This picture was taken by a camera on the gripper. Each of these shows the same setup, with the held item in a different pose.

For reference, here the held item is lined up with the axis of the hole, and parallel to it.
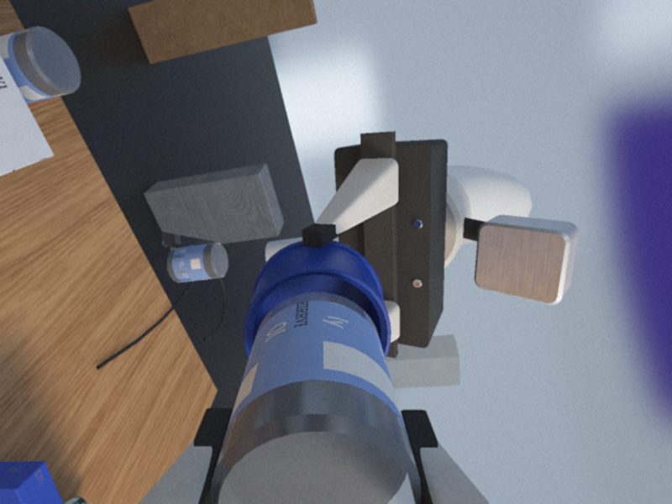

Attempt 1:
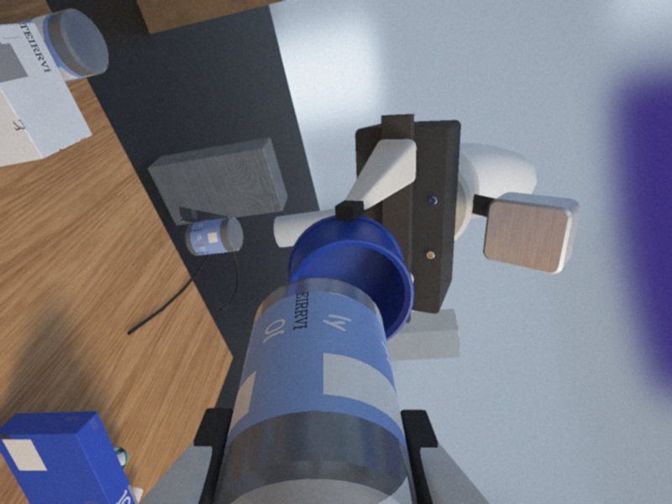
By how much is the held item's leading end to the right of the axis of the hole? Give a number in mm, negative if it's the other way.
-12.0
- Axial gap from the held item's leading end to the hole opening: 29.5 mm

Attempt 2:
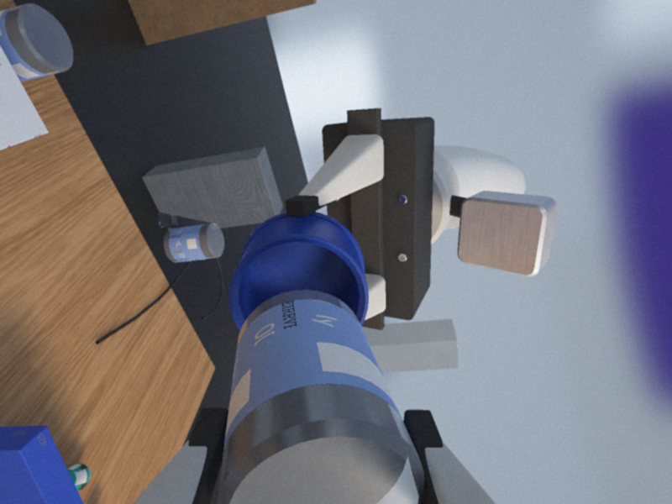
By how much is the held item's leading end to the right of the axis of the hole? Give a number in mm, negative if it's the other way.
+2.0
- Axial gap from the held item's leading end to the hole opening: 17.1 mm

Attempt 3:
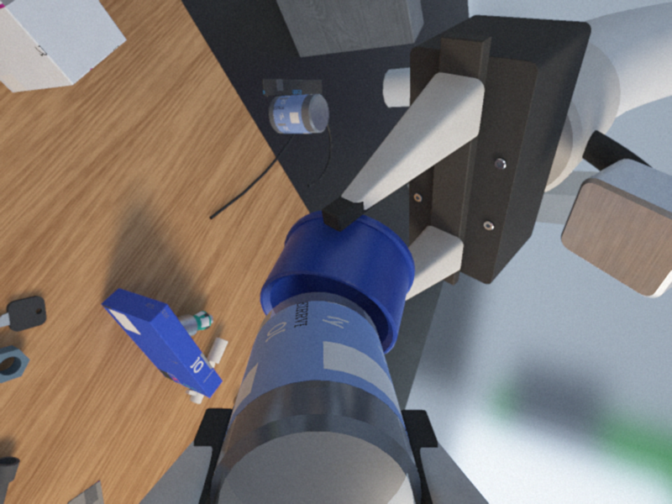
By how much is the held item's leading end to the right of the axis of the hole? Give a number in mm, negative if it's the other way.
+0.5
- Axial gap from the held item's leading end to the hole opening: 12.0 mm

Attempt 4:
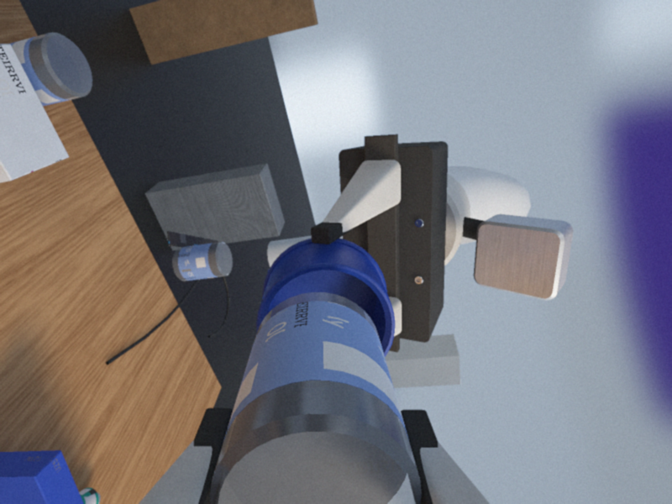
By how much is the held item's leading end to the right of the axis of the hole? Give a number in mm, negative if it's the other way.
-3.1
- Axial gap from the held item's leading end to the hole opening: 14.3 mm

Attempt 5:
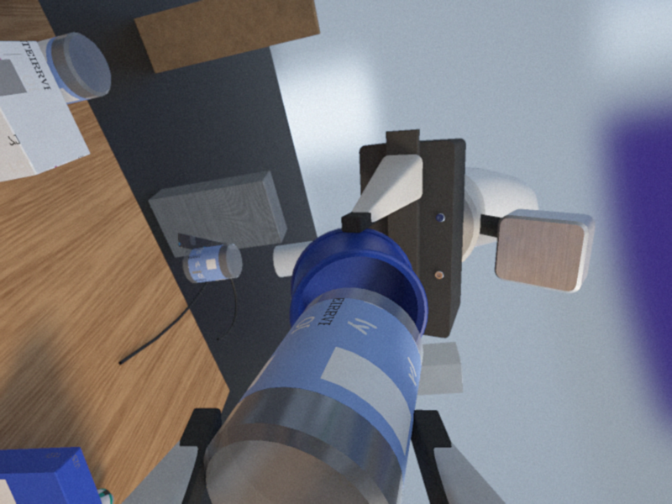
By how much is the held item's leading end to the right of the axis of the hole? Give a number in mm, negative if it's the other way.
-1.6
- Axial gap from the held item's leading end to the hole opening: 17.6 mm

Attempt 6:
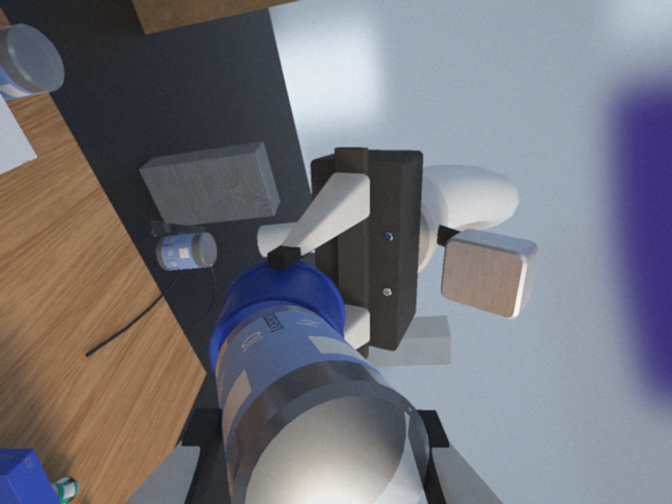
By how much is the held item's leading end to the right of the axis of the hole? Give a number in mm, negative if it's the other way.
+1.1
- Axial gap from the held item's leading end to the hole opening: 15.0 mm

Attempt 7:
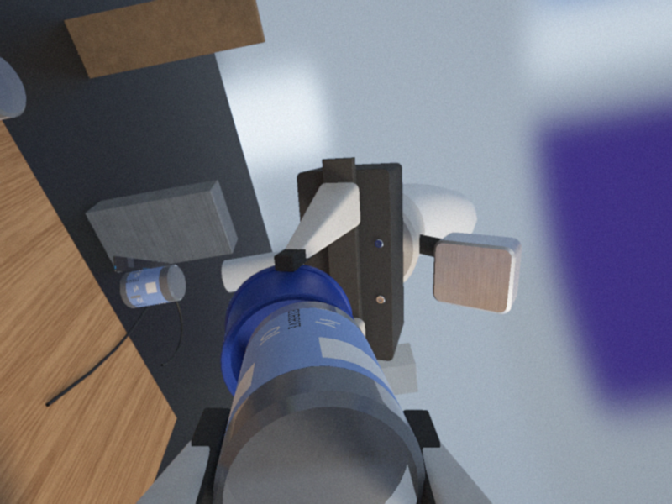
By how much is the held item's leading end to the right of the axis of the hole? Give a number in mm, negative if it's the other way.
+4.6
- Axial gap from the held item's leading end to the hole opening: 8.8 mm
